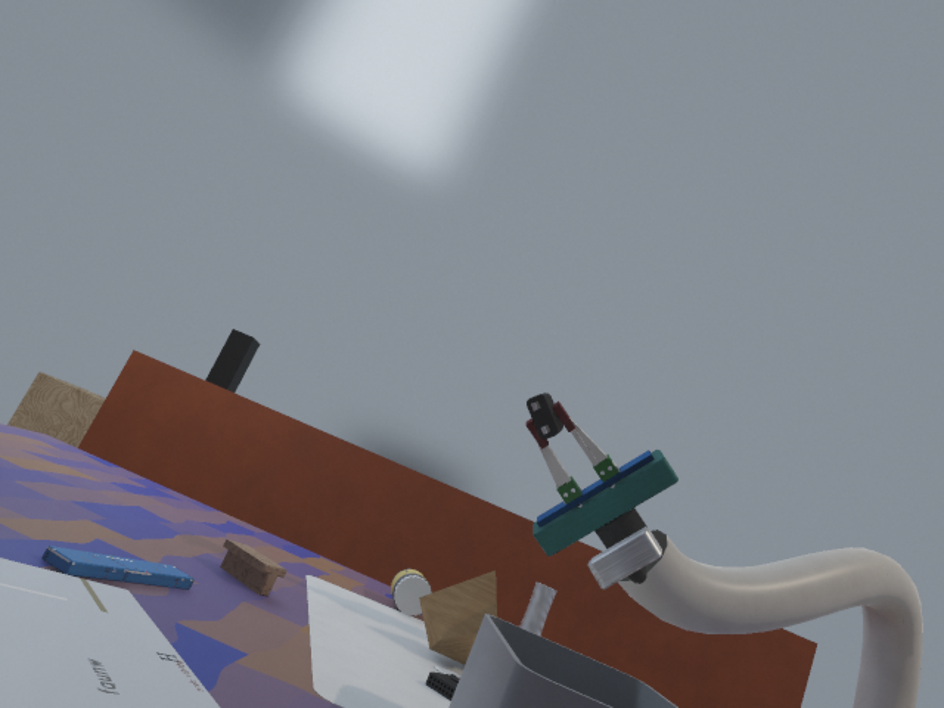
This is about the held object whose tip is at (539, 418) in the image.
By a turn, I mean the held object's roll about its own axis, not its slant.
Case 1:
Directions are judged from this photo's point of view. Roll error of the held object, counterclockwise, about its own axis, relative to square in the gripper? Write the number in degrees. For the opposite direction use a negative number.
-10
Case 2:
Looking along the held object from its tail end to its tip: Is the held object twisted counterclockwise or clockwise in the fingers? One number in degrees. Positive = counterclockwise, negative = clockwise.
10
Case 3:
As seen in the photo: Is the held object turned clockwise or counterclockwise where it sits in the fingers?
clockwise
